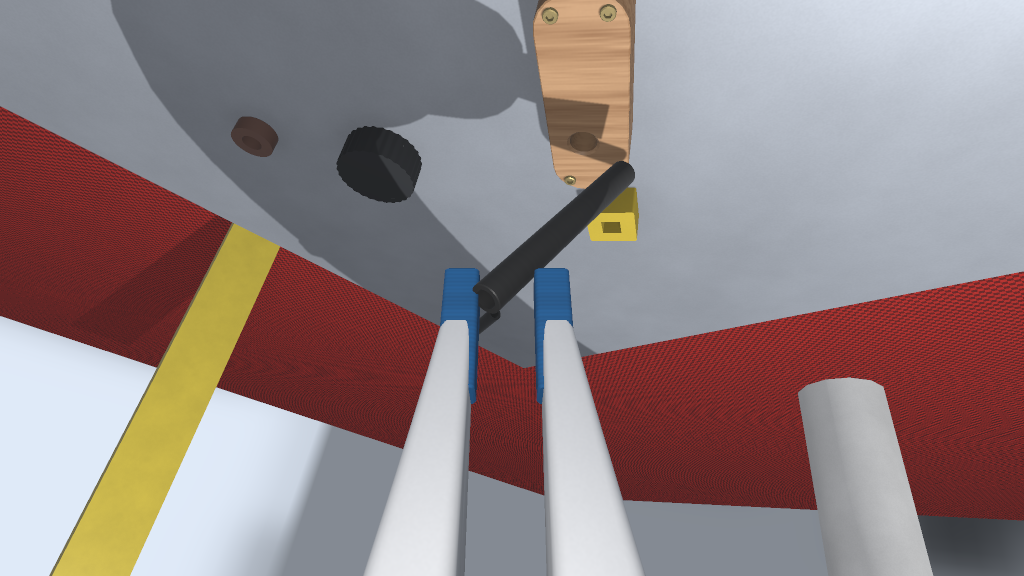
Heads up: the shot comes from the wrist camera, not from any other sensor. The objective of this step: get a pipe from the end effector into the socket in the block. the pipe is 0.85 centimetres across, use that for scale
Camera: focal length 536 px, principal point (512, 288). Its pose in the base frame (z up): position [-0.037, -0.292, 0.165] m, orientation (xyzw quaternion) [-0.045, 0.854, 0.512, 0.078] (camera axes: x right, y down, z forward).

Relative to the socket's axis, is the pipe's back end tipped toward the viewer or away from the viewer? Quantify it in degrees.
toward, 20.2 degrees
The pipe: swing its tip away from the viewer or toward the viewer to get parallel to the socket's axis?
toward
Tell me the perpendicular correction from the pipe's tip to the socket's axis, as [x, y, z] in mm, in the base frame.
[14.1, -3.0, 0.0]
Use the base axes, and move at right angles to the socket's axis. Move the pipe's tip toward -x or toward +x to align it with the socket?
+x
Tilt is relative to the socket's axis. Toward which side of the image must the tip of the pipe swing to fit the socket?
Left
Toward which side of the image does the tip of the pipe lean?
Right
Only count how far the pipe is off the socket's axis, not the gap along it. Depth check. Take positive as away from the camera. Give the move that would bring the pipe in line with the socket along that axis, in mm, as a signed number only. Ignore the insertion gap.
-3.8
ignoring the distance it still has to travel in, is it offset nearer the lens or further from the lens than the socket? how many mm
further from the lens, 3.8 mm
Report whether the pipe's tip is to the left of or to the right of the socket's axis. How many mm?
right, 14.0 mm
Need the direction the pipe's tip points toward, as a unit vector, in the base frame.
[-0.42, 0.29, -0.86]
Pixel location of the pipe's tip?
(623, 173)
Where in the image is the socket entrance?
(583, 143)
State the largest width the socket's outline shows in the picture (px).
28 px
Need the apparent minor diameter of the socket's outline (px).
20 px
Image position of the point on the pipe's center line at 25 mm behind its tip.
(585, 208)
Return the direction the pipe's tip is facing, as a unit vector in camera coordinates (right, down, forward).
[0.57, -0.54, 0.62]
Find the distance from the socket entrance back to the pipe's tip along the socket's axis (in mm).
7.4 mm
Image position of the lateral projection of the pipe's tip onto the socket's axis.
(580, 161)
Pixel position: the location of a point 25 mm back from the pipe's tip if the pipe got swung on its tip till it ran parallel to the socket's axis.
(616, 237)
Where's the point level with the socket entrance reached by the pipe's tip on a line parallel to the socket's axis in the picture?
(624, 156)
